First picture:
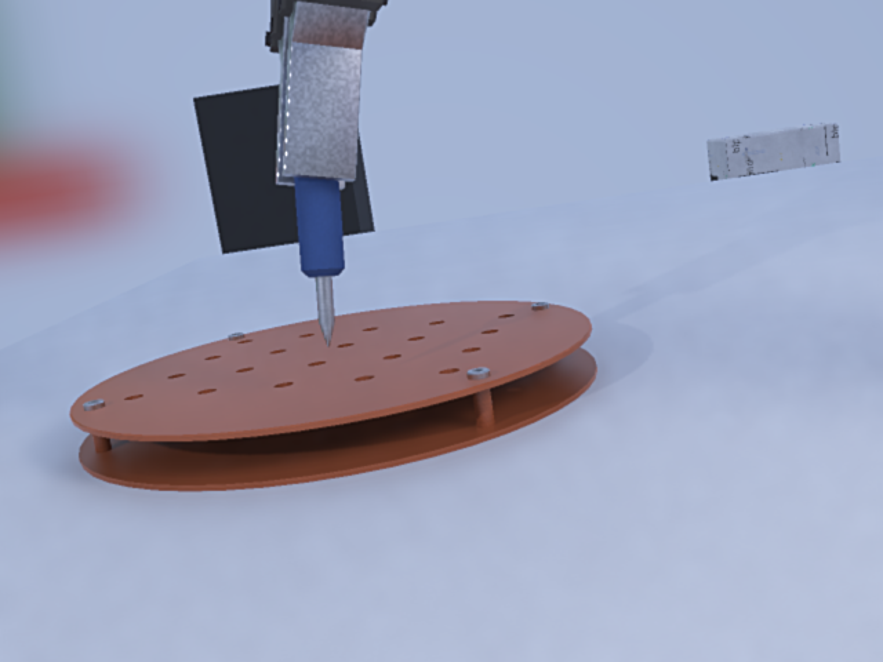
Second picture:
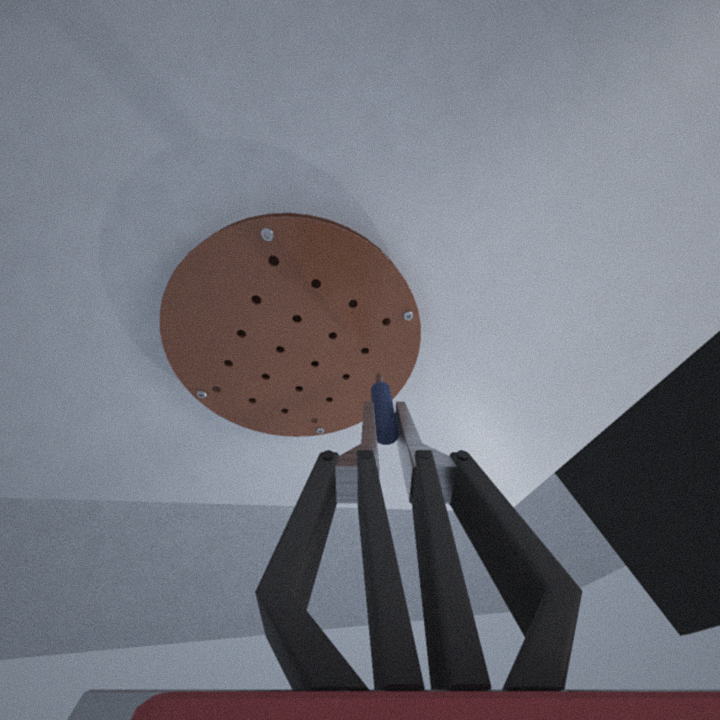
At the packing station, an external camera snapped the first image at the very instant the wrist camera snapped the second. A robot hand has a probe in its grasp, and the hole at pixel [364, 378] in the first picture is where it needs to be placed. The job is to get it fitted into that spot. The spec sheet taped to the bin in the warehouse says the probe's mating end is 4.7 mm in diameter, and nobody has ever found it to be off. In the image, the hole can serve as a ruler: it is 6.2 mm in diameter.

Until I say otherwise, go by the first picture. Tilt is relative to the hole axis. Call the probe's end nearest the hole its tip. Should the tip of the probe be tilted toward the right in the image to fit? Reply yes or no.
yes
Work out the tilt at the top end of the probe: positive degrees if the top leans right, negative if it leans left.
+6°
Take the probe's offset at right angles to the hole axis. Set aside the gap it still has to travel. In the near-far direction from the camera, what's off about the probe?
It's too near the camera.
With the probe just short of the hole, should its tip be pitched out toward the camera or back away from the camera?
Back away from the camera
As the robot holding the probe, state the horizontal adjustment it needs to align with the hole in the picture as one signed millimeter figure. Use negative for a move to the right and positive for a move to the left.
-9 mm
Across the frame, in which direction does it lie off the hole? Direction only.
left
